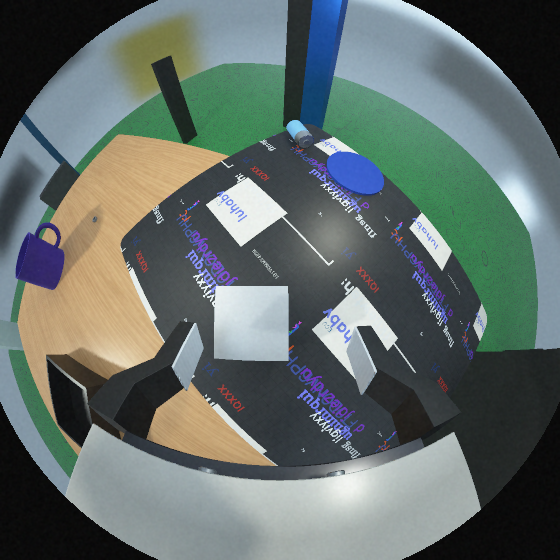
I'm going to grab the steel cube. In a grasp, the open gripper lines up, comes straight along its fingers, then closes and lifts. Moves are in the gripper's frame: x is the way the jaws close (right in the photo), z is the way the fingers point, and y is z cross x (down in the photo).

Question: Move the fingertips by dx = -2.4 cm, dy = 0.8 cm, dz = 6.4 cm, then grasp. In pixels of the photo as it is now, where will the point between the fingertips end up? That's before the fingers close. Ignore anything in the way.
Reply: (247, 292)

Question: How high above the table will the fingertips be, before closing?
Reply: 2.6 cm

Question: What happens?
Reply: It's held firmly, and lifts cleanly.
